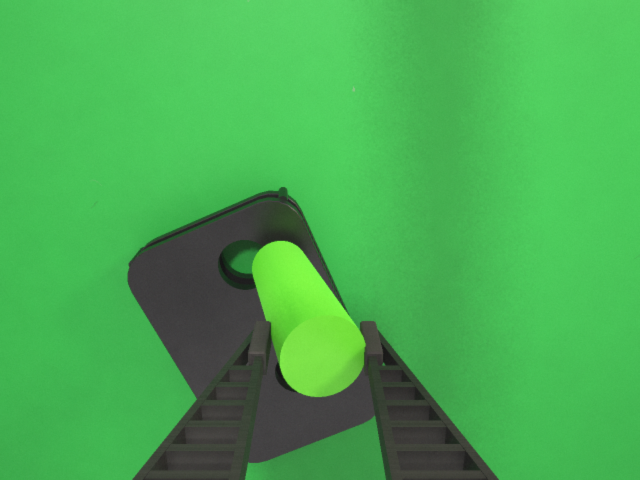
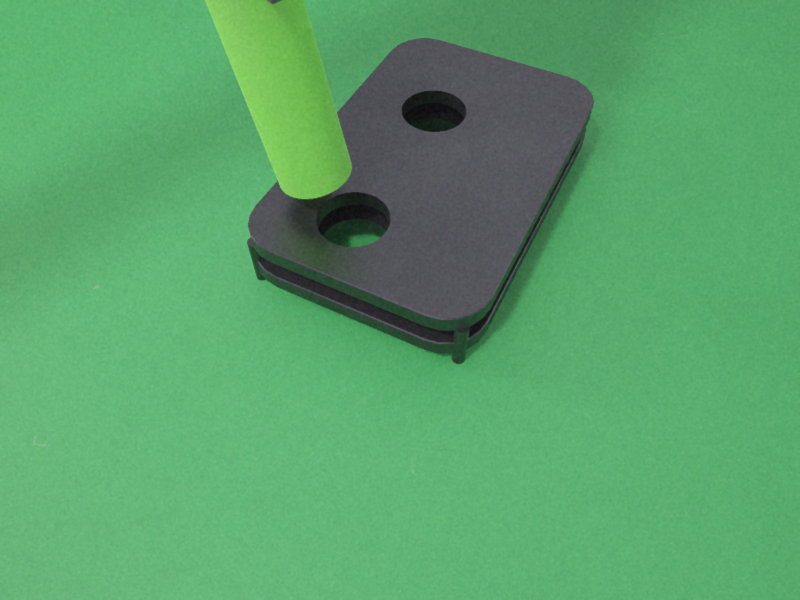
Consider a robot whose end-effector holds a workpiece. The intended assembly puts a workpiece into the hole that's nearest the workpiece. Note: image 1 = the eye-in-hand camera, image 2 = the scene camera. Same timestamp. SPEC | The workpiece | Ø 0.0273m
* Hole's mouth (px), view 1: [245, 265]
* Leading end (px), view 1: [280, 267]
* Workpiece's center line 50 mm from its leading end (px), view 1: [298, 305]
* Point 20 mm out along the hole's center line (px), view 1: [241, 281]
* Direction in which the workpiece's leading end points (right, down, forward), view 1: [-0.21, -0.22, 0.95]
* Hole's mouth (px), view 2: [353, 218]
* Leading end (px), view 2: [315, 173]
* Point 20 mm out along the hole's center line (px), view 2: [349, 178]
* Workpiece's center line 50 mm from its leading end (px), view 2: [272, 48]
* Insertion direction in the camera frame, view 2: [0.00, 0.59, 0.81]
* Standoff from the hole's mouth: 11 mm
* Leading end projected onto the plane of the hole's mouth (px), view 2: [318, 195]
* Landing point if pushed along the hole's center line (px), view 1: [280, 259]
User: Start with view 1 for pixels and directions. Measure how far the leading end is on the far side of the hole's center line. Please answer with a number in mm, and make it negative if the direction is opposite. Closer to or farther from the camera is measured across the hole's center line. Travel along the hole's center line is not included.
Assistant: -5
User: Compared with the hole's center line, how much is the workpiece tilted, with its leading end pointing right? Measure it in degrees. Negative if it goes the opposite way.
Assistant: -8.1
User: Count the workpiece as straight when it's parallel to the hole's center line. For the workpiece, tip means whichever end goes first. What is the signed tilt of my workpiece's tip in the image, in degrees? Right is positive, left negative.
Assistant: -8.1°
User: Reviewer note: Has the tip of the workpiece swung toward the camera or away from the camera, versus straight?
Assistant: The tip has swung 6.4° away from the camera.
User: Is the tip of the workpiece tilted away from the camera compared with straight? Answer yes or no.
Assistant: yes
